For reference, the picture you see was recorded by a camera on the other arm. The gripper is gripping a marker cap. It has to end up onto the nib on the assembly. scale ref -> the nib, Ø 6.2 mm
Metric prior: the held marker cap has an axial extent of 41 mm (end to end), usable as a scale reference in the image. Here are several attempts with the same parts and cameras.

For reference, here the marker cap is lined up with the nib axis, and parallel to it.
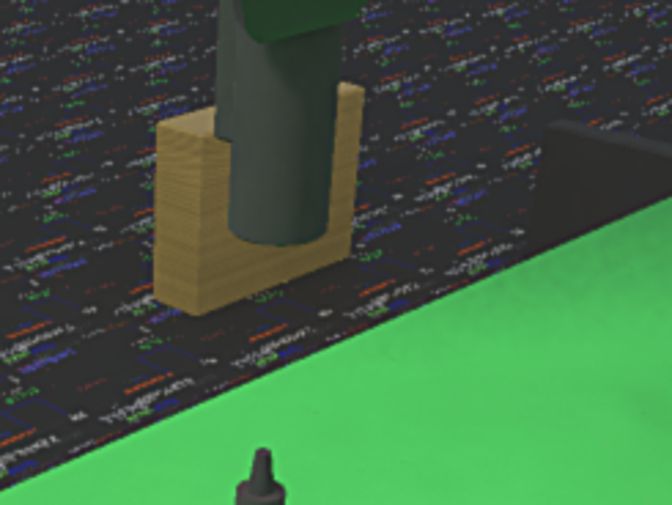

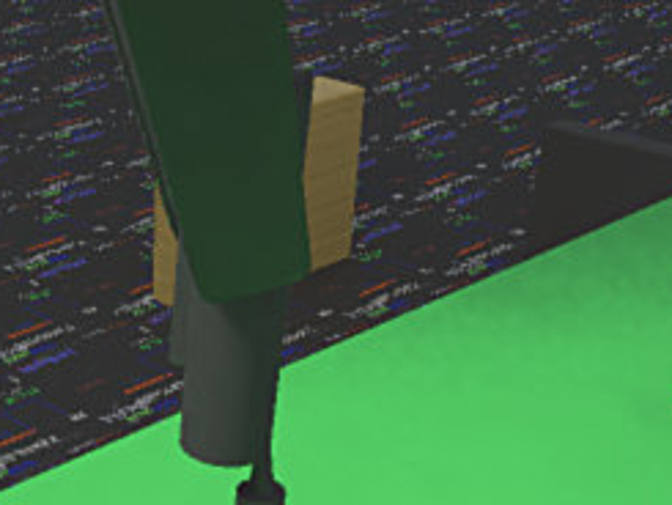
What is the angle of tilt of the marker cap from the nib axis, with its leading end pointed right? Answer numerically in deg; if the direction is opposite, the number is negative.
-3

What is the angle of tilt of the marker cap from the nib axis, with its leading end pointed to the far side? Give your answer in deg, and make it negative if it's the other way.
-1

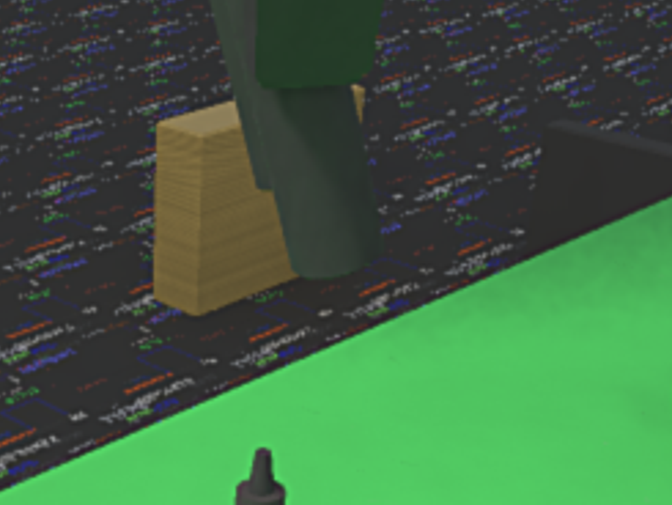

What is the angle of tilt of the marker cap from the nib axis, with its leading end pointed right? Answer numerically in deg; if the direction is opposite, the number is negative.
+16

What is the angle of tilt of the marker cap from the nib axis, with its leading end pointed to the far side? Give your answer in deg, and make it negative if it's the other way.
+4

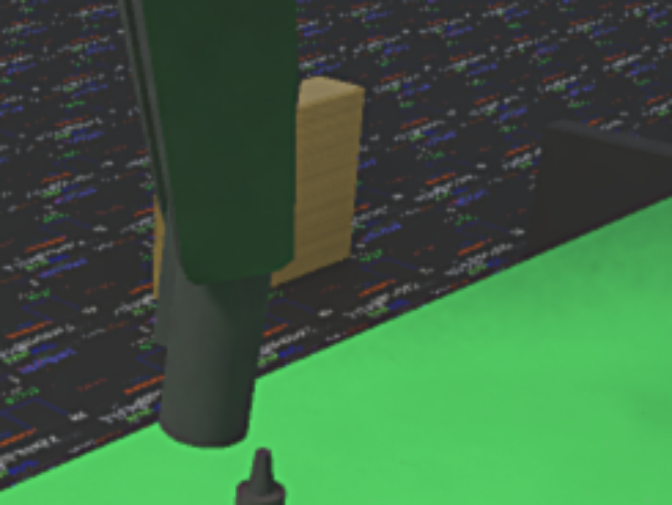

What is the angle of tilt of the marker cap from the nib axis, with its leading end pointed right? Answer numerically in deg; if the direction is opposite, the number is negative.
-5

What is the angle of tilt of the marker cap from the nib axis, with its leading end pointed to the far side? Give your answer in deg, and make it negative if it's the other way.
0

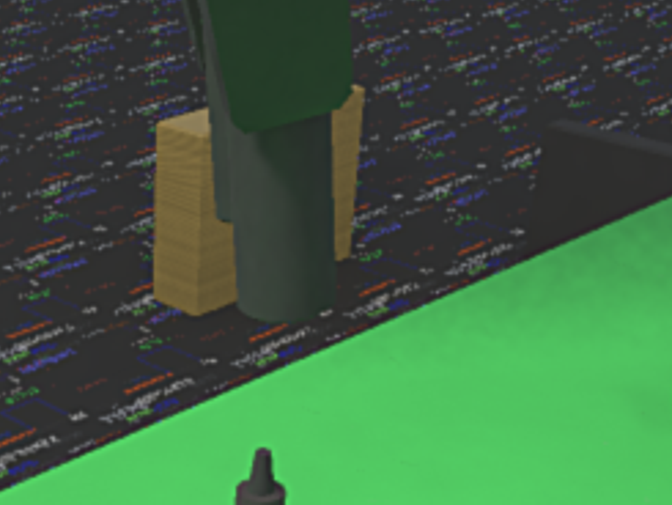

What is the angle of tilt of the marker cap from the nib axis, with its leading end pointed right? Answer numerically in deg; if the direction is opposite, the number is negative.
+6

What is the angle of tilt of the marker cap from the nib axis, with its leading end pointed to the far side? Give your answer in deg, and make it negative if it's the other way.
+2

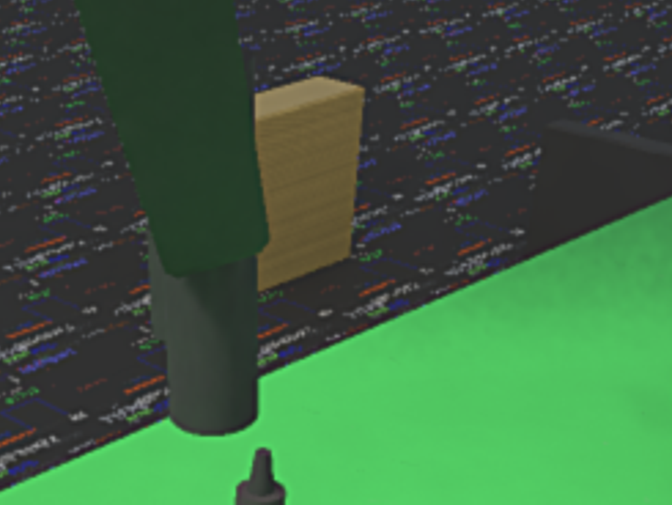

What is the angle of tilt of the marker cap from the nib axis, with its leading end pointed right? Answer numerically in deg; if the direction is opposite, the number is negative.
+4

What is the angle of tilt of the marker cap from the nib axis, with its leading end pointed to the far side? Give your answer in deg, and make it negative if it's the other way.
+1
